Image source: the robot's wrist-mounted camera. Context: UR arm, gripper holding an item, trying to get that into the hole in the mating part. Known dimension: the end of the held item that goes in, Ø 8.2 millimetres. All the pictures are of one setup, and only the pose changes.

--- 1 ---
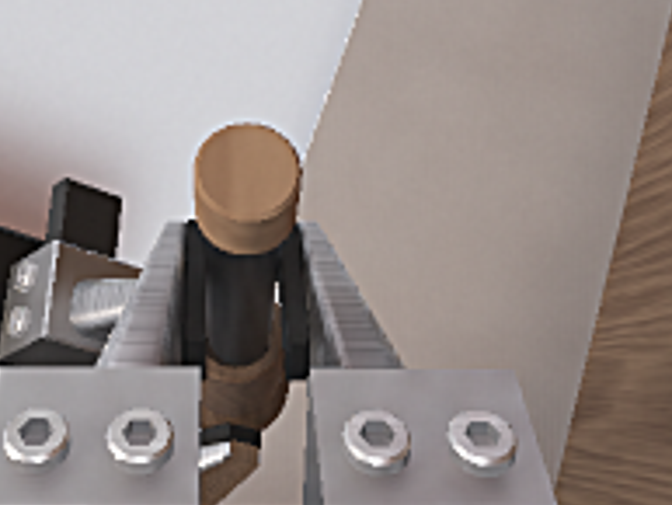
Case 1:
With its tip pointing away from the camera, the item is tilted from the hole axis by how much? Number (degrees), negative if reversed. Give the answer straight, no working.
0.3

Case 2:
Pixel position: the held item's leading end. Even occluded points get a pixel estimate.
[238, 334]

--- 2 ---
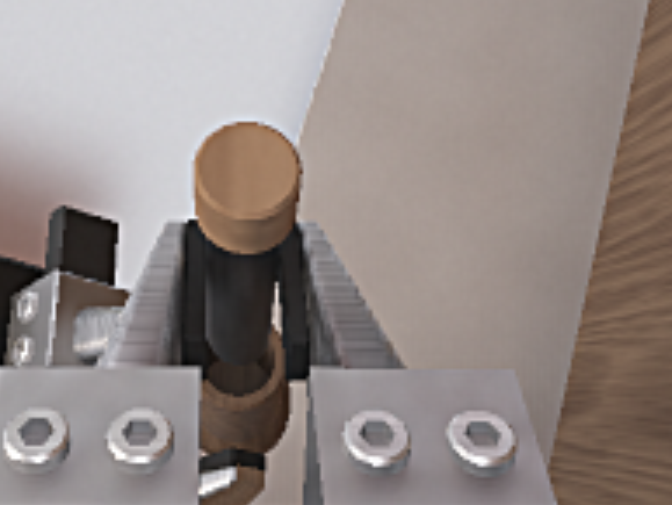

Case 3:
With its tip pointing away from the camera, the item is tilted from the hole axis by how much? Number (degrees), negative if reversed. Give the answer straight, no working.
0.0

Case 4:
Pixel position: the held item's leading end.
[238, 335]

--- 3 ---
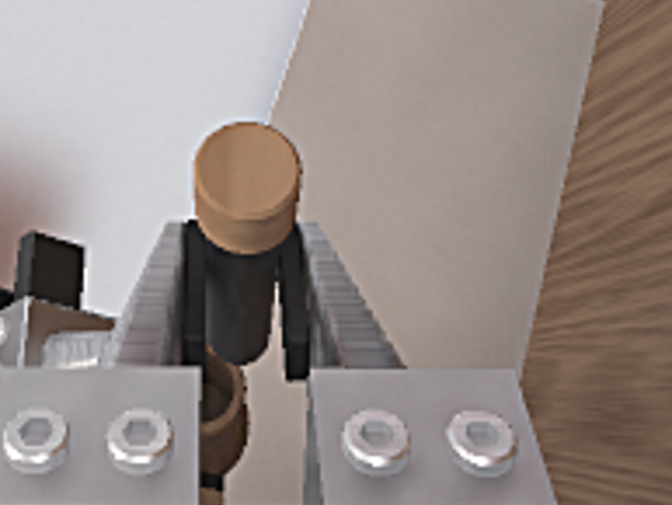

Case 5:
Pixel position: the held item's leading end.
[238, 335]

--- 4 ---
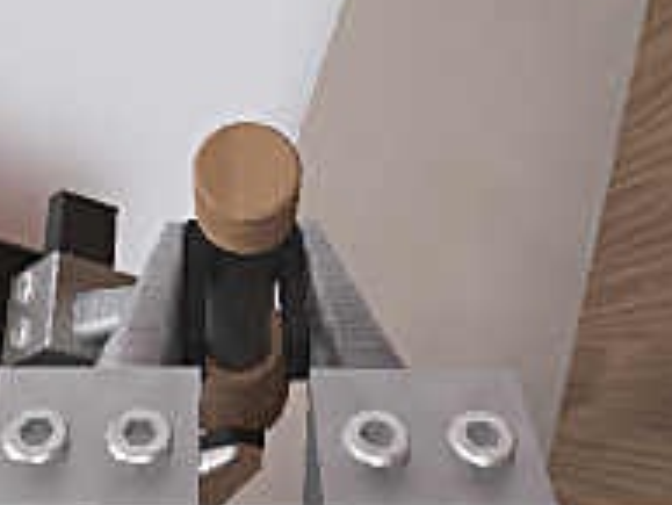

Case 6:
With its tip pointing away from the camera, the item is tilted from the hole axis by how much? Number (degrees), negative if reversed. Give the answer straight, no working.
0.0

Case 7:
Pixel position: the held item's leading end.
[238, 335]

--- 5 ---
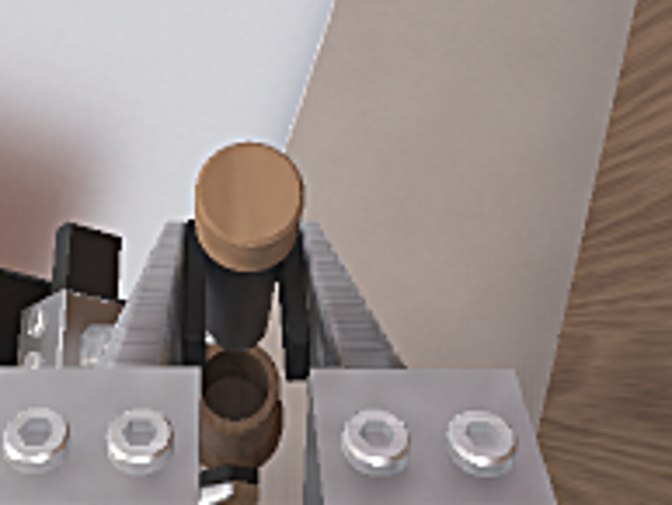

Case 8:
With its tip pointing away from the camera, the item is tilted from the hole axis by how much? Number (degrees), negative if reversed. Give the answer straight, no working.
3.4

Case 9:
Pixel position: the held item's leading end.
[237, 321]

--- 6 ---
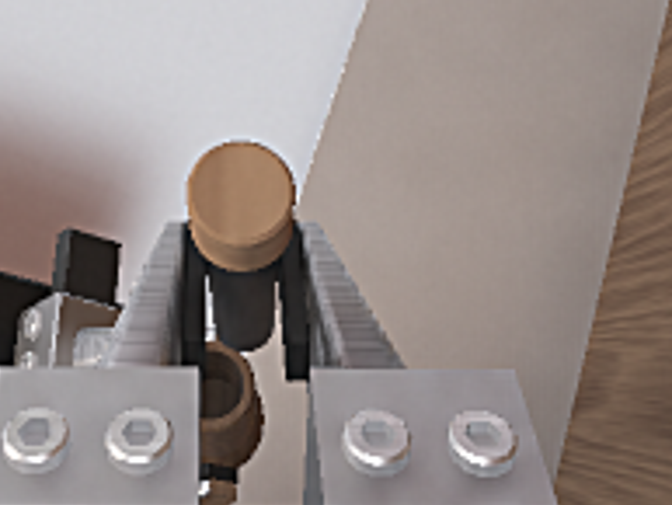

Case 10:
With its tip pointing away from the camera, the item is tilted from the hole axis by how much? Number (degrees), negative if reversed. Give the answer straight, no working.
3.9

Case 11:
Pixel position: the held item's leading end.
[244, 321]

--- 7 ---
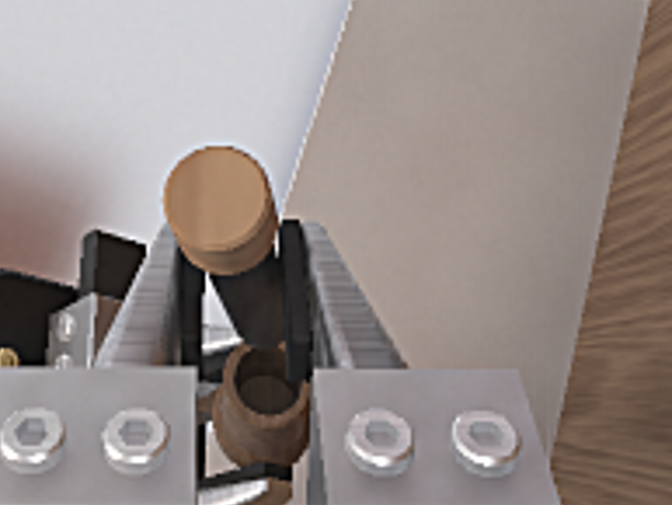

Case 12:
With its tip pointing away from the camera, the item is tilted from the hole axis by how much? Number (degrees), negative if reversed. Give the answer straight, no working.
6.8

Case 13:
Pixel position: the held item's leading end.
[263, 318]

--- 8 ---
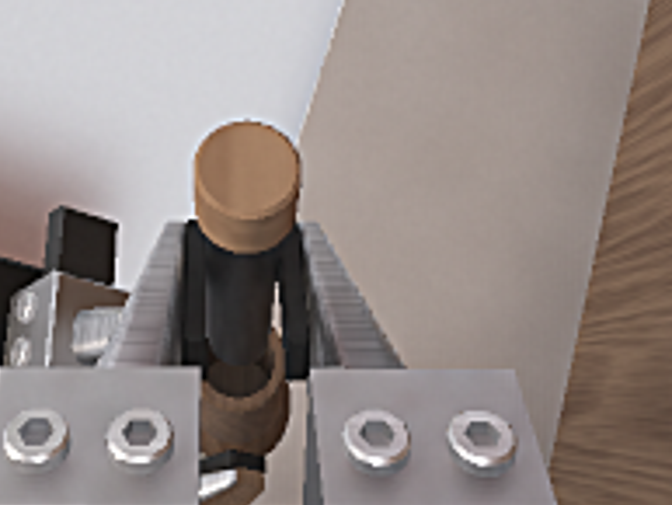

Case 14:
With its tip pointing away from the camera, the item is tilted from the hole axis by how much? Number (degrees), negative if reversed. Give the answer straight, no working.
-0.2

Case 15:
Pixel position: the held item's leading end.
[238, 336]
